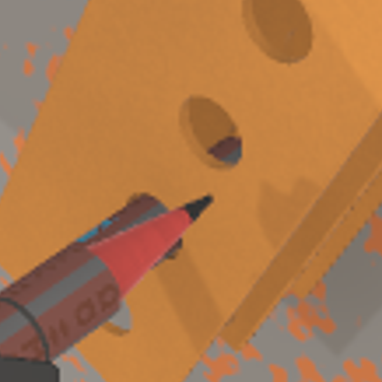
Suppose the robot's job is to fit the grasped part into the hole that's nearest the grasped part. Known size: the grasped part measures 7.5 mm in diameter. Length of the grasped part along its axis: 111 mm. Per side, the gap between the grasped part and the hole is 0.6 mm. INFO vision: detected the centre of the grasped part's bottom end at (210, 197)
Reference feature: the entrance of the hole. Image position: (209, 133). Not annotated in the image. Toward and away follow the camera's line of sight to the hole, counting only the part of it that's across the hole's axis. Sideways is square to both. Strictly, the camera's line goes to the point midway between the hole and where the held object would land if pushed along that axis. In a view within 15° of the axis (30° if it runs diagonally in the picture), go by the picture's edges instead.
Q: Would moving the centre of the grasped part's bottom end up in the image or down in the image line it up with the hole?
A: Up
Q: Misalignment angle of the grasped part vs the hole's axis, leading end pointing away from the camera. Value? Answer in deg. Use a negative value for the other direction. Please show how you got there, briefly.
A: If it were straight, the grasped part would be seen about 53° from end-on
It's seen about 53° from end-on
Its back end leans 53 - 53 = 0°
=> 0
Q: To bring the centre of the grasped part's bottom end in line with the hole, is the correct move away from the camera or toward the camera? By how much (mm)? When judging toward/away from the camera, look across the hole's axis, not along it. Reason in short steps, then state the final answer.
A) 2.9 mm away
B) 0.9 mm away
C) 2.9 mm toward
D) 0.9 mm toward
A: Leading end at (210, 197), hole at (209, 133)
Gap along the axis ≈ 6.9 mm
Pushed straight in, it lands at (254, 166)
Its miss has a component of 17.9 px toward the camera
Scale that way ≈ 6.11 px/mm
Offset = 17.9 / 6.11 = 2.9 mm
=> A
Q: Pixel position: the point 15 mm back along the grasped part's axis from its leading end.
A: (106, 272)
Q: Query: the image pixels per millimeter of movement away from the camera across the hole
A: 6.0
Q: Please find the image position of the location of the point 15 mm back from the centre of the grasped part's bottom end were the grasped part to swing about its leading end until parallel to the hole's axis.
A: (106, 272)
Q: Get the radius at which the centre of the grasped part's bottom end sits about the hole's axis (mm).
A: 6.1 mm
